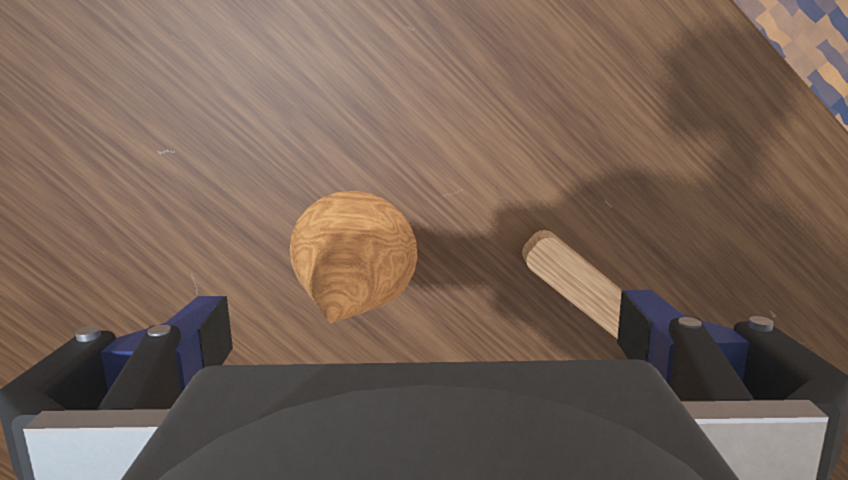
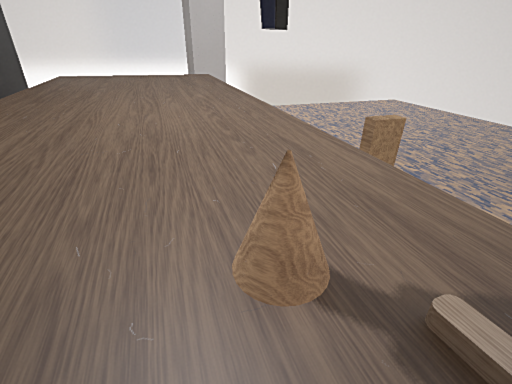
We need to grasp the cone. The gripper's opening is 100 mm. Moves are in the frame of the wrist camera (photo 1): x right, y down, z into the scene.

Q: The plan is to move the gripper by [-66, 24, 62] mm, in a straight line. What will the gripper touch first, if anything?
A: Nothing

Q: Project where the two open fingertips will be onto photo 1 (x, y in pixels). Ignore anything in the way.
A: [101, 364] and [380, 360]

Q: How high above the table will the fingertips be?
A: 76 mm

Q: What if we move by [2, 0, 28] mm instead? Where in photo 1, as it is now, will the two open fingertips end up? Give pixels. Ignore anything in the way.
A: [267, 309] and [597, 305]

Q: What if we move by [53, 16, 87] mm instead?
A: [432, 331] and [682, 328]
